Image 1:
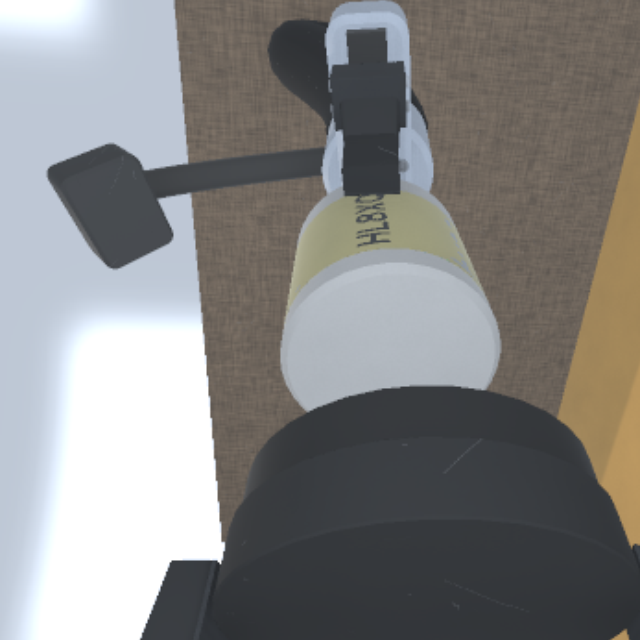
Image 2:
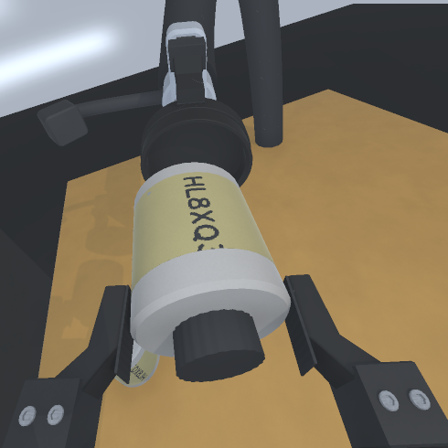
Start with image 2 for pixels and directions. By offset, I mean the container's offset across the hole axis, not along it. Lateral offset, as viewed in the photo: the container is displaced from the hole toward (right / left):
Left
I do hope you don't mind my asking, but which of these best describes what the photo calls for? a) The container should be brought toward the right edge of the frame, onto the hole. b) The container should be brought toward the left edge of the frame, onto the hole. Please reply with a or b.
a
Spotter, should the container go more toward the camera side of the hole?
No
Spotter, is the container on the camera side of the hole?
Yes
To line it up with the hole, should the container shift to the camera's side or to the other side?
the other side
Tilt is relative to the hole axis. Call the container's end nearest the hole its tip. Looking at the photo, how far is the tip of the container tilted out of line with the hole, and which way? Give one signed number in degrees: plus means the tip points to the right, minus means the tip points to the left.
-6°
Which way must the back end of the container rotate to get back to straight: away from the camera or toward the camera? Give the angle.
Away from the camera, 3°
